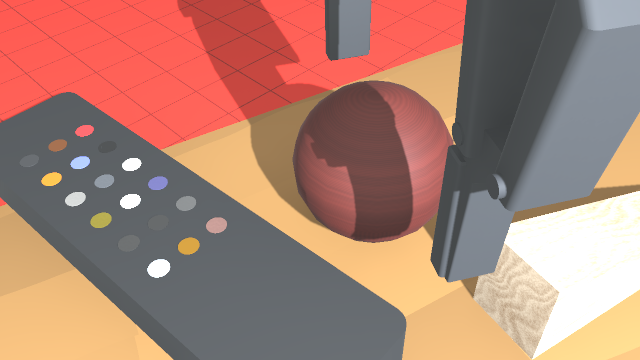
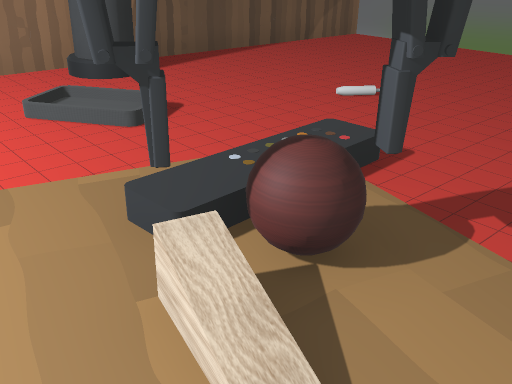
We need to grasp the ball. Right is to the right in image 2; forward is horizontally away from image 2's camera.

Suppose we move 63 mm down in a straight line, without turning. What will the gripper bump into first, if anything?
The table
